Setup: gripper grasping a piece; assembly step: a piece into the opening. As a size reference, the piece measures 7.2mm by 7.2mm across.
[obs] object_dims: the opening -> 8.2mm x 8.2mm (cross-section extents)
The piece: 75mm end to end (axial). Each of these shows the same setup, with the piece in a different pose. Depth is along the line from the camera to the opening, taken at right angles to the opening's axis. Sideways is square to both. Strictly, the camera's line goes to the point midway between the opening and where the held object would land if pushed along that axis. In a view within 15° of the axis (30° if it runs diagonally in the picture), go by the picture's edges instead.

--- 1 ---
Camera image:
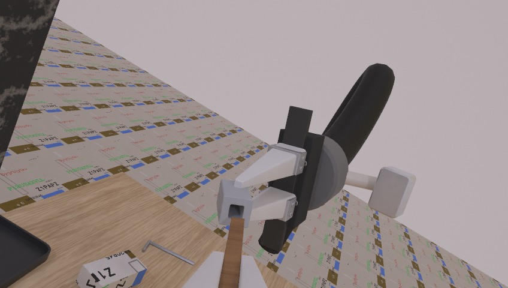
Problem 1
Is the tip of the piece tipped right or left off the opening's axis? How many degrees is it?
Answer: right, 7°

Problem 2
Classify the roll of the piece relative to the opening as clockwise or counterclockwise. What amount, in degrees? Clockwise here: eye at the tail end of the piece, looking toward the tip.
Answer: counterclockwise, 3°

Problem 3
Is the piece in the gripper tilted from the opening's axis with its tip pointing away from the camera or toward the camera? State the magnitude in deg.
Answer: away, 3°

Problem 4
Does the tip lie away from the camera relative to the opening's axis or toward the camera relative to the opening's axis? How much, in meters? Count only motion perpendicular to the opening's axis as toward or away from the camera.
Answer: away, 0.0023 m

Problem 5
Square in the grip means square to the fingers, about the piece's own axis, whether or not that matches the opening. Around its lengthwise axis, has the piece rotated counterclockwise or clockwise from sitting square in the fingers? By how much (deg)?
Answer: 0°

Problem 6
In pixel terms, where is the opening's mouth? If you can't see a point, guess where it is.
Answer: [236, 212]

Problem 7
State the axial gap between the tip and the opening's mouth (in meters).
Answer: 0.0115 m

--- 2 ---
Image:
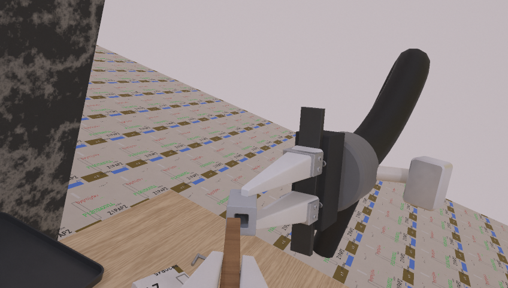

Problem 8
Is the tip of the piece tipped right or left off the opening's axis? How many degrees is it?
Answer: left, 2°

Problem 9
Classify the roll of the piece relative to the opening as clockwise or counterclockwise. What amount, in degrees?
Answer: 0°

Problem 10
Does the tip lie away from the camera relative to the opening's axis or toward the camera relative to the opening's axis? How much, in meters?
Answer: toward, 0.0016 m

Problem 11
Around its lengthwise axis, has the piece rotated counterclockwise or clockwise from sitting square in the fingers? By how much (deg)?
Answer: counterclockwise, 5°

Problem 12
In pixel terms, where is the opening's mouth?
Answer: [241, 221]

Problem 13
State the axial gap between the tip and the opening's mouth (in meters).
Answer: 0.0100 m

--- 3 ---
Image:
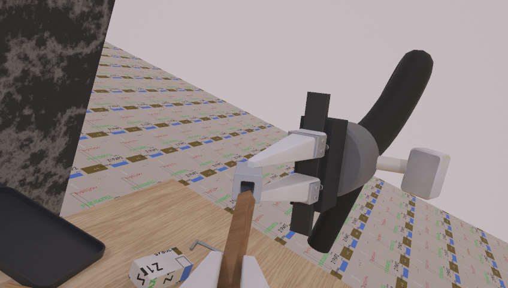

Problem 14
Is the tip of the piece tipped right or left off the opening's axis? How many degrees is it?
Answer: right, 6°

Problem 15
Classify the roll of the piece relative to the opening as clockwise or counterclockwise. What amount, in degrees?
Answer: counterclockwise, 29°

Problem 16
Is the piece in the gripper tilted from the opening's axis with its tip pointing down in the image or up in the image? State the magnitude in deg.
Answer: up, 21°

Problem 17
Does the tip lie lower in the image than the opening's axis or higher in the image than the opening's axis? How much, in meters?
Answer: higher, 0.0025 m

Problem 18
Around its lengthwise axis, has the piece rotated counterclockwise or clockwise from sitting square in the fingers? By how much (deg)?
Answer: counterclockwise, 31°

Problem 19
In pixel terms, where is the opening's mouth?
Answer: [247, 188]

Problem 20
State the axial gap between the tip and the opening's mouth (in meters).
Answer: 0.0268 m

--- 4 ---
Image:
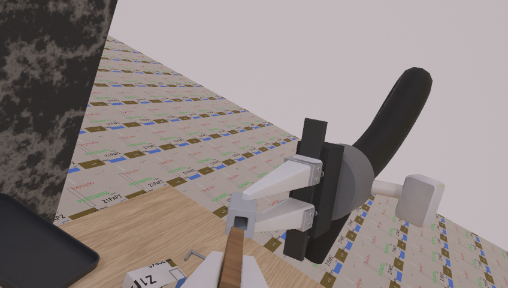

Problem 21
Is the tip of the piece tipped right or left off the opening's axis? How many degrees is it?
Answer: 0°

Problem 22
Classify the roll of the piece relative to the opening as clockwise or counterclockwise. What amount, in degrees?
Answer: clockwise, 12°

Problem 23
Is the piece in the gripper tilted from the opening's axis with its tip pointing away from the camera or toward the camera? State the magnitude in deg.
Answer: away, 7°

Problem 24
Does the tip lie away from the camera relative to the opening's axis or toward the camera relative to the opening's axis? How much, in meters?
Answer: toward, 0.0023 m

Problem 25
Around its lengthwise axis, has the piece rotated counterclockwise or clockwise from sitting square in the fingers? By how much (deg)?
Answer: clockwise, 12°

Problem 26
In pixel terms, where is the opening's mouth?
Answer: [240, 223]

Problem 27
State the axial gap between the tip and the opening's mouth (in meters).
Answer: 0.0229 m

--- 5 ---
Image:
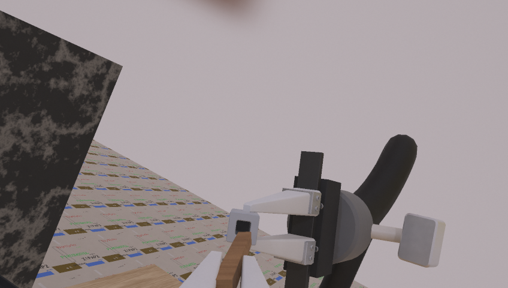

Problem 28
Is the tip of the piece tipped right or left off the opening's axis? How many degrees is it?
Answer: right, 6°

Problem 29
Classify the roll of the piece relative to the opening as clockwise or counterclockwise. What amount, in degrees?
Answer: counterclockwise, 10°

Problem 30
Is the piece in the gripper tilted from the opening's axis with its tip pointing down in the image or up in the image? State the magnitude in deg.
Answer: up, 6°

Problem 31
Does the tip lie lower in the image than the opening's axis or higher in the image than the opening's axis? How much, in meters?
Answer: lower, 0.0042 m

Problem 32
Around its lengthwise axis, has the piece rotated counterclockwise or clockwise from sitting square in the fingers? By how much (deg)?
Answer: counterclockwise, 10°

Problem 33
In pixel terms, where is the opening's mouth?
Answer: [242, 228]

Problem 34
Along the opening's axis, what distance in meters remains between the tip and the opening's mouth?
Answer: Can't tell exactly when looking along the axis: roughly 0.0030 to 0.0270 m. A side view would help.

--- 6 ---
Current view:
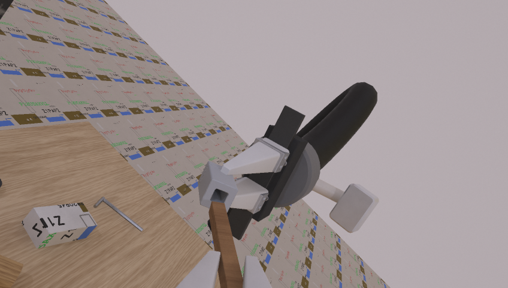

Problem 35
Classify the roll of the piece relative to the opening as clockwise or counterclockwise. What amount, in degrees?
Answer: counterclockwise, 11°

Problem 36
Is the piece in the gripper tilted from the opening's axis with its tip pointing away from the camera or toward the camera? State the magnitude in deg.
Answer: toward, 6°

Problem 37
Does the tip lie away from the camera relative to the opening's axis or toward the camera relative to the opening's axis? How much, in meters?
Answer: toward, 0.0023 m

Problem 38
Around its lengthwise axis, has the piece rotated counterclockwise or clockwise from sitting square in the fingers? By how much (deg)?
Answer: clockwise, 9°

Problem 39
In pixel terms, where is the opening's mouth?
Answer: [219, 197]

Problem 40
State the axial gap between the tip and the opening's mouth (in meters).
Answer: 0.0184 m

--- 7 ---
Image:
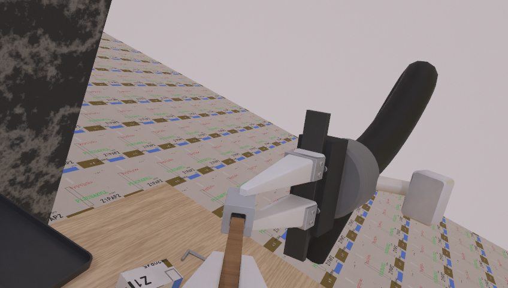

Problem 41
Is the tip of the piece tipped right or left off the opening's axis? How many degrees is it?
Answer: 0°

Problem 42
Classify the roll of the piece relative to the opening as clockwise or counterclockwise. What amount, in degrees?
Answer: 0°

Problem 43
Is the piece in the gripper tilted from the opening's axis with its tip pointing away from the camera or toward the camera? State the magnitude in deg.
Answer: 0°

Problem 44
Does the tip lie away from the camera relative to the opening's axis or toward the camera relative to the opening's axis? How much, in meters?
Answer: 0.0000 m

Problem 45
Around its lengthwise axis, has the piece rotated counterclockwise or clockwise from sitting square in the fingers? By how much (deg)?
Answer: 0°

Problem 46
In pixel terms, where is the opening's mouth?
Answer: [237, 220]

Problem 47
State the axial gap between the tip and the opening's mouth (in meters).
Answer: 0.0051 m

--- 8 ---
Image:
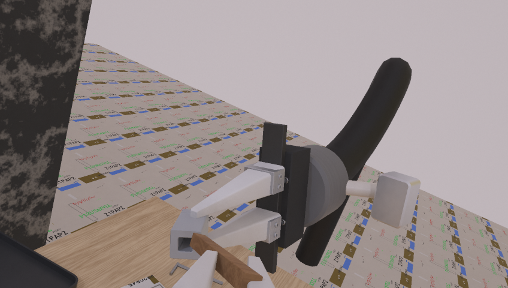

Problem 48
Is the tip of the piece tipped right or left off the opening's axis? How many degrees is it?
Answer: left, 17°

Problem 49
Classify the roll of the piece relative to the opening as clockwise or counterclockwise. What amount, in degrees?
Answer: clockwise, 16°

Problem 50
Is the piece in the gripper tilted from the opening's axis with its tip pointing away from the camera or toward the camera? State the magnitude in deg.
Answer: away, 19°

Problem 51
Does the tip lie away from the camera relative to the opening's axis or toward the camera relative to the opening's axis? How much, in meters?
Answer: toward, 0.0090 m

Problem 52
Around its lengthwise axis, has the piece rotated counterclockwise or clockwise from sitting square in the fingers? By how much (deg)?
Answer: clockwise, 9°

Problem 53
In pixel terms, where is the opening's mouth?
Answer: [185, 244]

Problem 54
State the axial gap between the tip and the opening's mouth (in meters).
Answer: 0.0087 m
